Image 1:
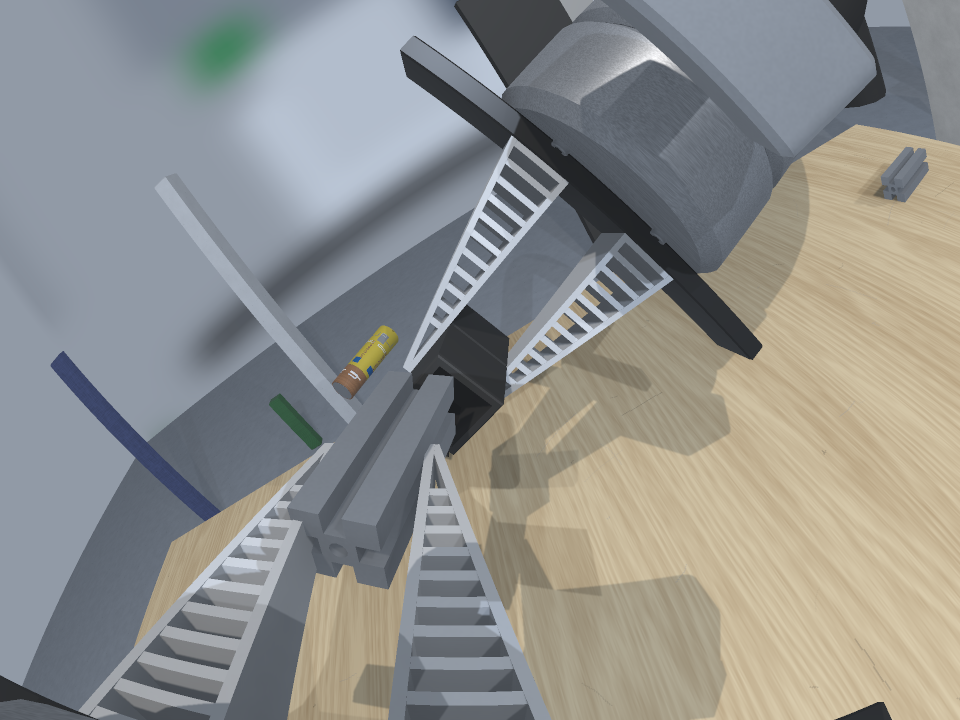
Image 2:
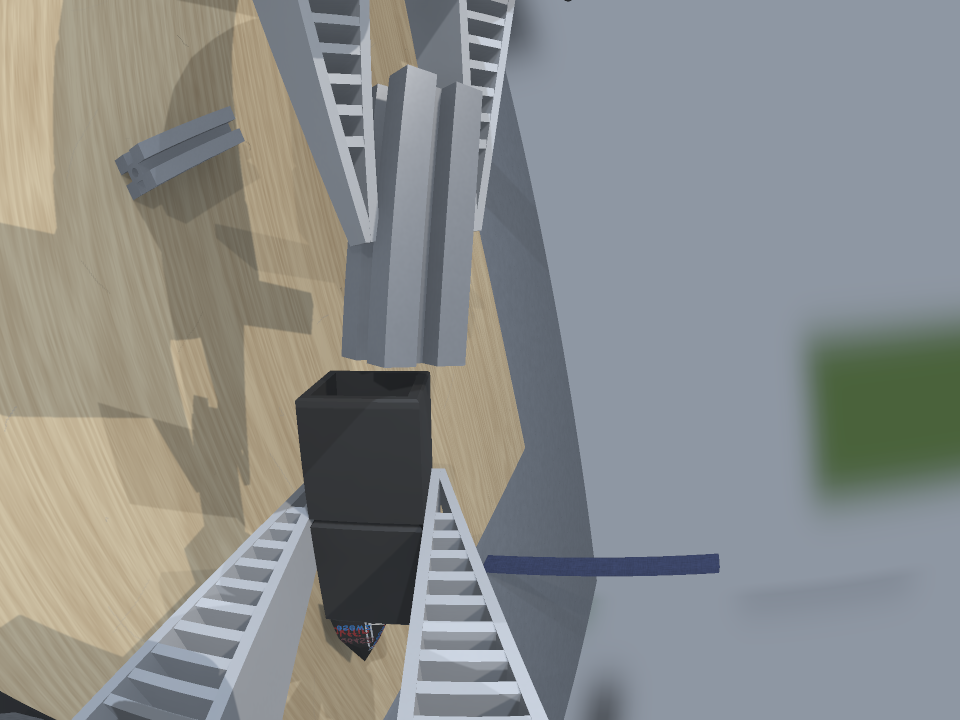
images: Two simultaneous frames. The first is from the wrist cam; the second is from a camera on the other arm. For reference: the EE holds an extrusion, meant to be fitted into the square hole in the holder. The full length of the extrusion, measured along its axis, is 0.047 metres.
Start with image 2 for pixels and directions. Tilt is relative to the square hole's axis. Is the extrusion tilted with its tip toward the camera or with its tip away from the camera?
It's tilted 5° with its tip toward the camera.
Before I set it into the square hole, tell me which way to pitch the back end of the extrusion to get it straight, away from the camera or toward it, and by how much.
Toward the camera by 5°
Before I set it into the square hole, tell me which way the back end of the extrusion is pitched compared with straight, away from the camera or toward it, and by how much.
Away from the camera by 5°
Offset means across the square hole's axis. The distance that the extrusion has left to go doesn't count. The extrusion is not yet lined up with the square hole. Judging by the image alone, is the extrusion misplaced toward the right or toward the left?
Toward the right
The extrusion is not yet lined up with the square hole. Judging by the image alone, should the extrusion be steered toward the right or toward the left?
Toward the left
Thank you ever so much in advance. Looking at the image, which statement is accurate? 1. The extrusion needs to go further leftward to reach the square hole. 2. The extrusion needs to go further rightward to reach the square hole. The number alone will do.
1
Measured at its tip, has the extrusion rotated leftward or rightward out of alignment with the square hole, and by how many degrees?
Leftward, 5°
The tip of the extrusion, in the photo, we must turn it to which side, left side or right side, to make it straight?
right
